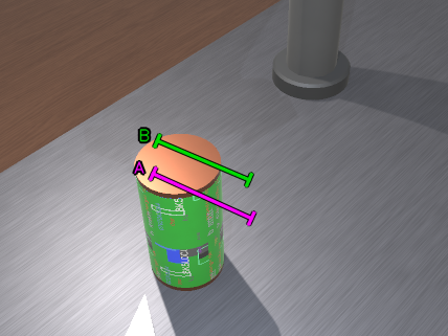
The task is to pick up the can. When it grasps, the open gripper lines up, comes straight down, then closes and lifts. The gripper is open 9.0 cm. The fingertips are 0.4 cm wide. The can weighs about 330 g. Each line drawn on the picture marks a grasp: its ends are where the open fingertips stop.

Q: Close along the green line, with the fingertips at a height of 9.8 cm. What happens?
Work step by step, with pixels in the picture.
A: Open fingertips: [157, 140] and [249, 179]
Way in: clear.
The fingers overlap it by 2.4 cm from their tips.
They meet a corner or a slope.
That's too steep for friction to hold.
Answer: It slips out as the fingers close.
